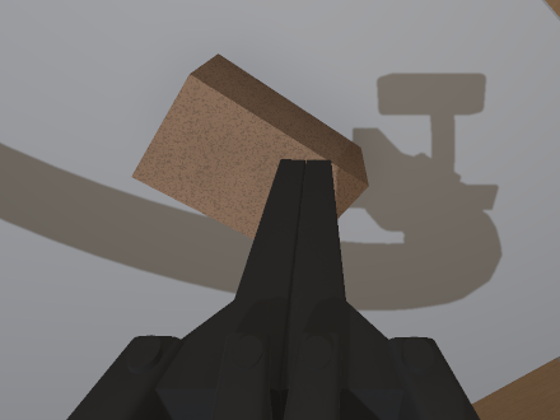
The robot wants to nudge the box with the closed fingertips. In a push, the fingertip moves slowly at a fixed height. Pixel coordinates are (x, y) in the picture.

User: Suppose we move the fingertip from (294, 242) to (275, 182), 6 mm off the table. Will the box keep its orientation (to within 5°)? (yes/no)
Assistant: no
